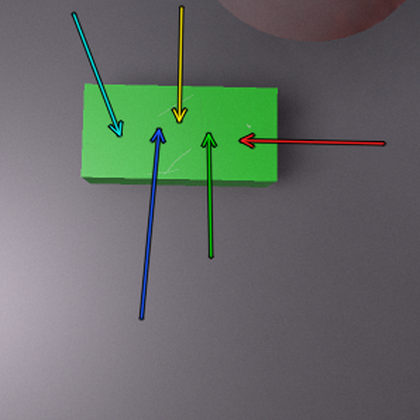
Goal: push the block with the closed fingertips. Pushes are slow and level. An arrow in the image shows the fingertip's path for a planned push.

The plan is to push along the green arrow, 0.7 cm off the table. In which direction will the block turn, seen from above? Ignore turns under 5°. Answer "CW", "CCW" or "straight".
CCW

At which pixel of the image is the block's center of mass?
(179, 138)

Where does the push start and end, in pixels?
From (211, 256) to (208, 134)
